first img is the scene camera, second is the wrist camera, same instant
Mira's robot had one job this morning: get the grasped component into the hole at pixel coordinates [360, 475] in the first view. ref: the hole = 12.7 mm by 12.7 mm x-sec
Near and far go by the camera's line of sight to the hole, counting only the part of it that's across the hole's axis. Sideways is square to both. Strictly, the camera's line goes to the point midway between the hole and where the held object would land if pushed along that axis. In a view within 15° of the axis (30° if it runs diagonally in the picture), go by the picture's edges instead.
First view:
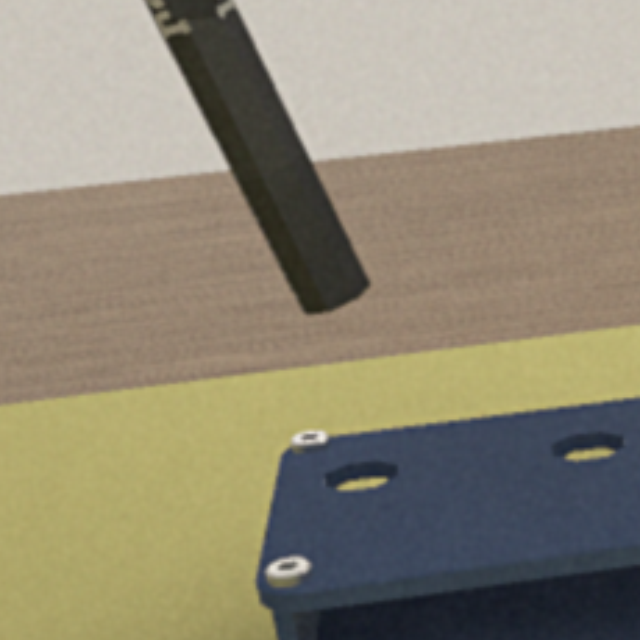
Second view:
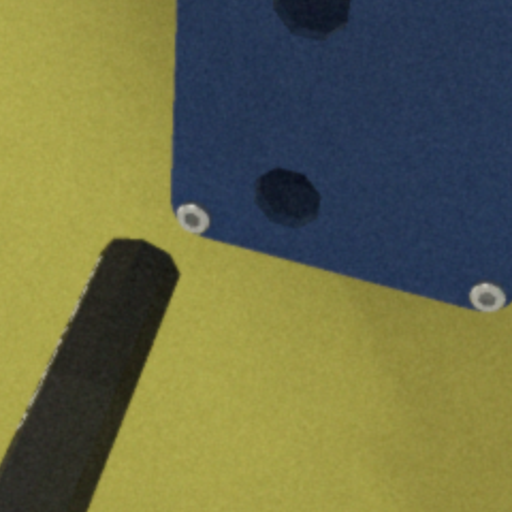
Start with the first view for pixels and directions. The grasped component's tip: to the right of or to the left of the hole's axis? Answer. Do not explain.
right
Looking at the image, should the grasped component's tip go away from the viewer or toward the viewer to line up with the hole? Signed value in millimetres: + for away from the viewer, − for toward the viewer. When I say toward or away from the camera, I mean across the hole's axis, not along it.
-16.5
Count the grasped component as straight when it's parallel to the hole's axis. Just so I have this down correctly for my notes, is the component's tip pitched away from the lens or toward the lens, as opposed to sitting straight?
Away
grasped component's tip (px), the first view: (336,297)
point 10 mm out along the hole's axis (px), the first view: (350,420)
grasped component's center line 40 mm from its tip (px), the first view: (228,81)
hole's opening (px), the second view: (287,198)
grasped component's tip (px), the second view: (141,261)
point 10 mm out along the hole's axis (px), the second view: (270,228)
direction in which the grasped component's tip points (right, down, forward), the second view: [0.17, -0.75, 0.64]
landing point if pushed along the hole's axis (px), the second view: (203,177)
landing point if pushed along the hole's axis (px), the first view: (362,442)
